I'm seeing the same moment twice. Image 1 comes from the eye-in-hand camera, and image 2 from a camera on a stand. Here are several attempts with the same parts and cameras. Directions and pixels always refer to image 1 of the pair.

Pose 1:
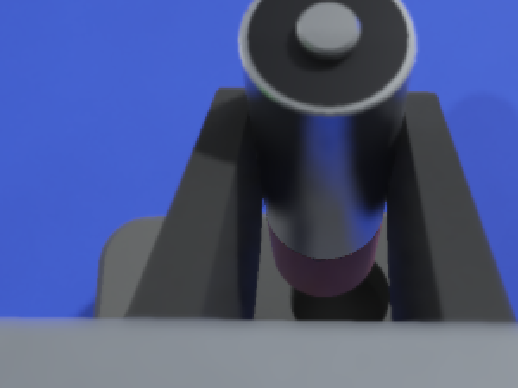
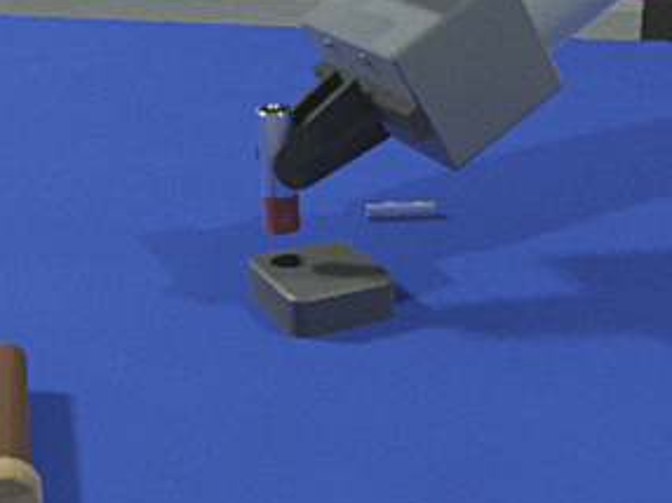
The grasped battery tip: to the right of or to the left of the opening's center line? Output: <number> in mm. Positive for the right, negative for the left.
-2.7

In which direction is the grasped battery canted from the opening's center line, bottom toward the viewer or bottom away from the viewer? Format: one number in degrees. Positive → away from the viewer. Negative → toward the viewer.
-2
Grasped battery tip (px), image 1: (324, 247)
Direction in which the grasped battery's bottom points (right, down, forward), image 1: [-0.04, 0.42, 0.91]

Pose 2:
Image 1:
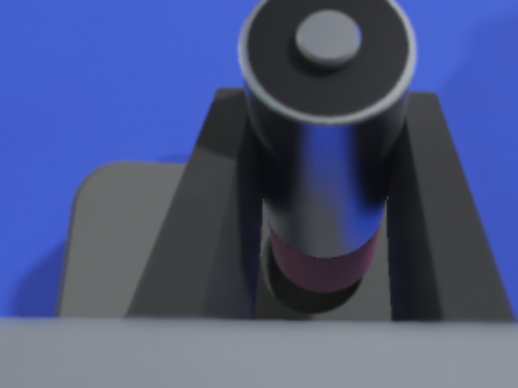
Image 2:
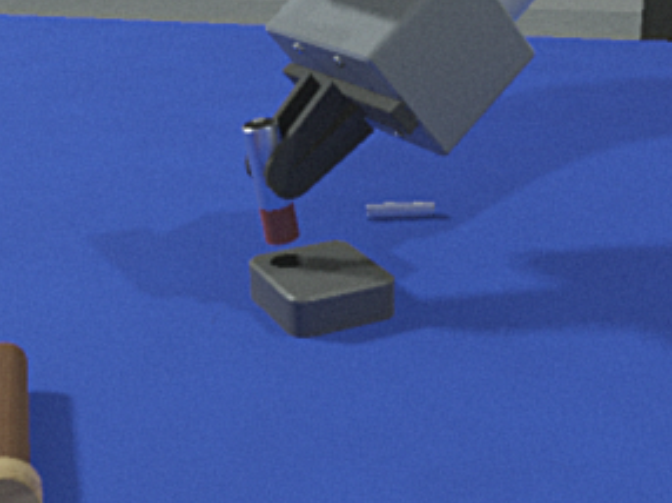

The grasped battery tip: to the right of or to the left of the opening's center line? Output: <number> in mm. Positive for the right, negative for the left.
+1.8

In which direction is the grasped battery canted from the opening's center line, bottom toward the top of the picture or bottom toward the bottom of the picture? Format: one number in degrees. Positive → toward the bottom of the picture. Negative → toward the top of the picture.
+9
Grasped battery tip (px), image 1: (324, 243)
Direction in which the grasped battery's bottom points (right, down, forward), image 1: [-0.04, 0.40, 0.92]

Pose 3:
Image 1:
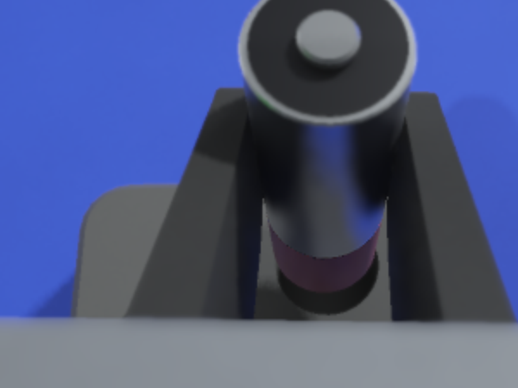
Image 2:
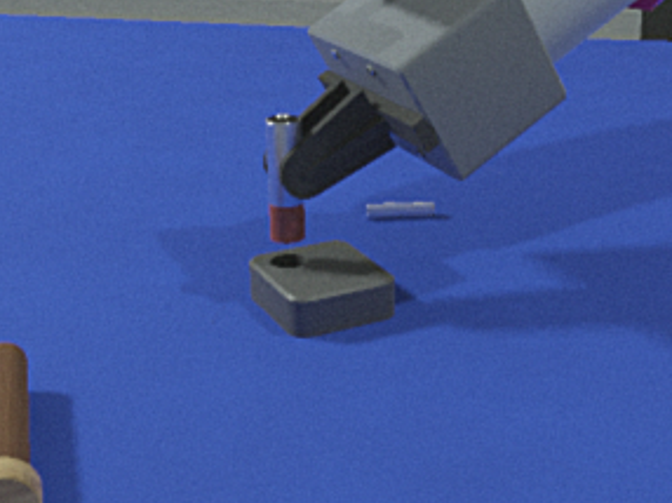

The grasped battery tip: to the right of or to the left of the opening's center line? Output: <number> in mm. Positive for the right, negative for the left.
-0.5

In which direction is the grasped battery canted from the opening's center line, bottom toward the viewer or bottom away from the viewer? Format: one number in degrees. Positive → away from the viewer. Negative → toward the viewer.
0
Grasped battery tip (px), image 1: (324, 243)
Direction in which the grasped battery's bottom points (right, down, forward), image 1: [-0.04, 0.40, 0.92]
